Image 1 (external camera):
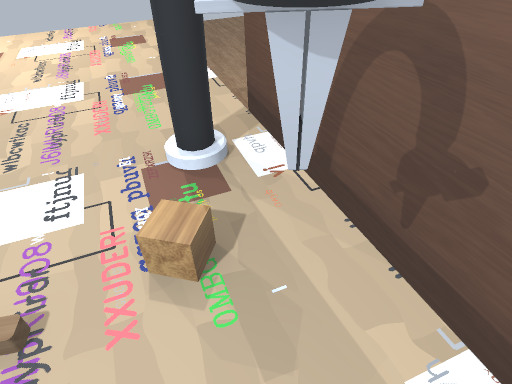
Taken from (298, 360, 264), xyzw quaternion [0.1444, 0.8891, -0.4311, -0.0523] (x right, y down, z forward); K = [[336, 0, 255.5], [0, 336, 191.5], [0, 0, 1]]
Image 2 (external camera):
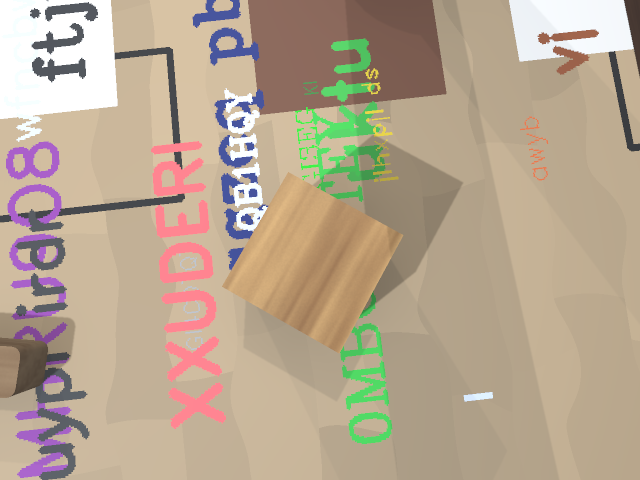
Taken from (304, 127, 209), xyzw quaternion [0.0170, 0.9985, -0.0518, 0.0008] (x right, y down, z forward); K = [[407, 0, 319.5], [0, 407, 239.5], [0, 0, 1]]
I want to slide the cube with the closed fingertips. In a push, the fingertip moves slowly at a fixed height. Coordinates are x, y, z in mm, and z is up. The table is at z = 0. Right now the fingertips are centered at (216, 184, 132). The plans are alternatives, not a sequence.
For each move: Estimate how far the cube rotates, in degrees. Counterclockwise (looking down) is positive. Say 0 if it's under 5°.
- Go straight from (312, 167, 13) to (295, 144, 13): 22
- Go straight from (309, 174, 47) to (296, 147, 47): 14
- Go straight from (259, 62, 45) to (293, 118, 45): -14
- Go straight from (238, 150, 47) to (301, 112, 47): 22
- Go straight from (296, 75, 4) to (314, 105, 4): 17
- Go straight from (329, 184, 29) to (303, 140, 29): 18
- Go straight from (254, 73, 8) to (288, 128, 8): -33
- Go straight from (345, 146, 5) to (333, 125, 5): -12
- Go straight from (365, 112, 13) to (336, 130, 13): 20
